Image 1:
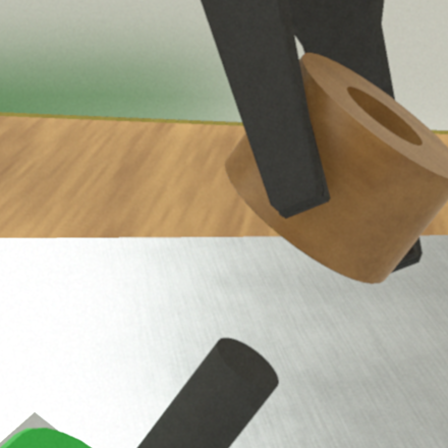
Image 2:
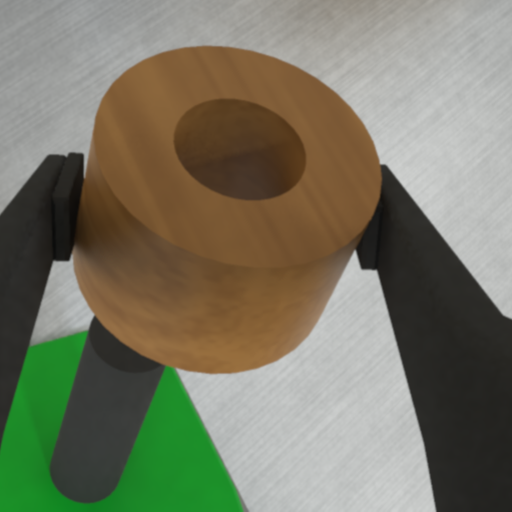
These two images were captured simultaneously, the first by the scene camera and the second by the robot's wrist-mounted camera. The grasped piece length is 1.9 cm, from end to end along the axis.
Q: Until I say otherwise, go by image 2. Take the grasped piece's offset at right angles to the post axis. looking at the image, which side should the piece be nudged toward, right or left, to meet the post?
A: left
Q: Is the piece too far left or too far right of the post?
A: right
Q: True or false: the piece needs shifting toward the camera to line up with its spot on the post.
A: False
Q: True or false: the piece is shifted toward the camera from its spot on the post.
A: True
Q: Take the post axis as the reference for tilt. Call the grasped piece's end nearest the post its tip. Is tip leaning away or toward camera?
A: away
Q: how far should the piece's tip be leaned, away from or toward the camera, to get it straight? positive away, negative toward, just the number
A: -2°
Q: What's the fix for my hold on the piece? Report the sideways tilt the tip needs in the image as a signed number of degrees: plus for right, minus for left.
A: -2°
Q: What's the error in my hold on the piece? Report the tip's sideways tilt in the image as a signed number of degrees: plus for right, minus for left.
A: 2°
